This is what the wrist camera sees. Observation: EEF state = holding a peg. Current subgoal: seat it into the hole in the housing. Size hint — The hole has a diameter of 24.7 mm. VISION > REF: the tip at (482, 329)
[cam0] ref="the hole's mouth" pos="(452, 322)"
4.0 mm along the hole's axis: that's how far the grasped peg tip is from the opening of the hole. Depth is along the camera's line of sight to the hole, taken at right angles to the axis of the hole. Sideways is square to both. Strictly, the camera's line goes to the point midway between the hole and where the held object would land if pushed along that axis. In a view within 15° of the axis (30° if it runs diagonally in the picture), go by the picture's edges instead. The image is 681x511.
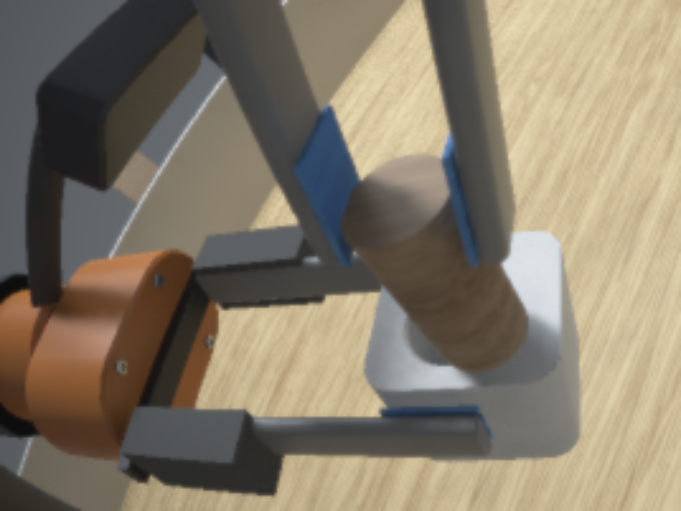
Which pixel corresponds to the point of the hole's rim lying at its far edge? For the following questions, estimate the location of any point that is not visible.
(439, 289)

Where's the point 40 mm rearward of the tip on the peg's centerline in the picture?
(408, 219)

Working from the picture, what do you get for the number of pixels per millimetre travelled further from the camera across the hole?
3.1

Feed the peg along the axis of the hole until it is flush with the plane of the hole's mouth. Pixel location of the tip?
(486, 338)

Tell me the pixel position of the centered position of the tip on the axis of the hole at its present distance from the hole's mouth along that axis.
(448, 312)

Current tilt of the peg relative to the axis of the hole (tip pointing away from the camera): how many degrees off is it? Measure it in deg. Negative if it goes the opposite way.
1

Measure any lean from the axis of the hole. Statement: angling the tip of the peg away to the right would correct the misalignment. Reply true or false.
false

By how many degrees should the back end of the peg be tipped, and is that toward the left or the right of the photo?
8°, toward the right.

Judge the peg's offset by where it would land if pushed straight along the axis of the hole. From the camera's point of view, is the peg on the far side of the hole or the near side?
The near side

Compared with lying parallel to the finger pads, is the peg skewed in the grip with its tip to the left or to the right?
Right
